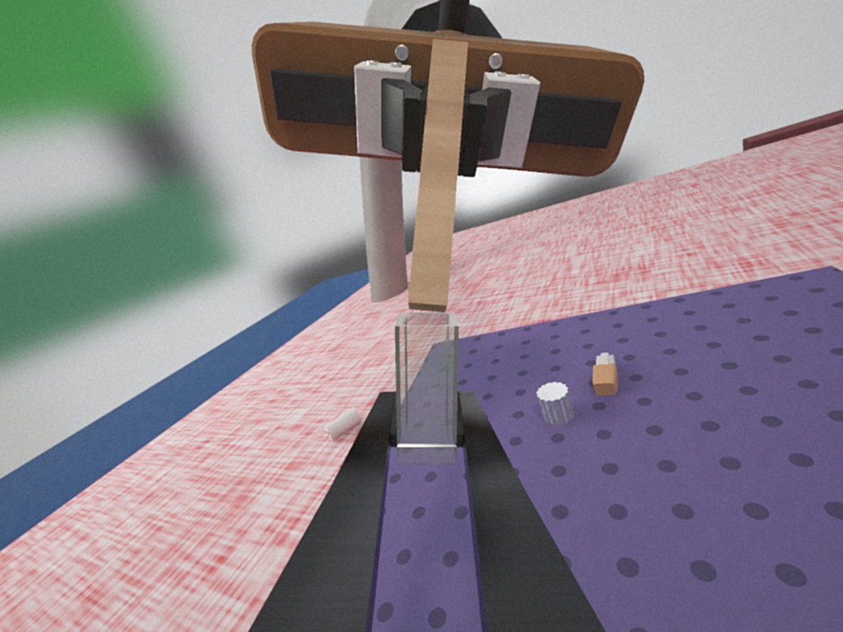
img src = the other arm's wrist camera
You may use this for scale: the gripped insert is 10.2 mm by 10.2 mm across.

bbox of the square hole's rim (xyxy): [404, 314, 449, 324]
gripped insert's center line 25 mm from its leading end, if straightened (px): [427, 211]

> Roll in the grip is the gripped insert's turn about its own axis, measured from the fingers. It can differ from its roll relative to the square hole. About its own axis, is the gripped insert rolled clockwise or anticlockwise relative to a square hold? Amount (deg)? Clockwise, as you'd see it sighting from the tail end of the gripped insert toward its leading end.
0°
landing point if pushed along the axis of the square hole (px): [427, 316]

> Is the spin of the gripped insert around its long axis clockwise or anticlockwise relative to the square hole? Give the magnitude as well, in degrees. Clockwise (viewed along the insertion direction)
0°

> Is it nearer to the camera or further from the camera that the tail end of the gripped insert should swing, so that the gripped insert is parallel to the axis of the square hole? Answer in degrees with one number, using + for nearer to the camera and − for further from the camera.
23
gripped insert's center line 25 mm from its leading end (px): [434, 220]
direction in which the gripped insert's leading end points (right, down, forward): [-0.08, 0.98, -0.16]

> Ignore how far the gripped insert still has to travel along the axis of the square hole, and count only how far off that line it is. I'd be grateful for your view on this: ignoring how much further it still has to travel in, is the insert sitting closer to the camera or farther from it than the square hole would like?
farther

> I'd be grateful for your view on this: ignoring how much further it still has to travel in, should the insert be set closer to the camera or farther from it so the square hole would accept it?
closer
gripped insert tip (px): [427, 307]
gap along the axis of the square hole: 2.6 mm

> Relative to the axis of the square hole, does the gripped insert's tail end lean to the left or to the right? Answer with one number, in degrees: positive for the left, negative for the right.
-5

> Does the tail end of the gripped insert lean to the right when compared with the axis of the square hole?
yes
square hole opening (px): [426, 319]
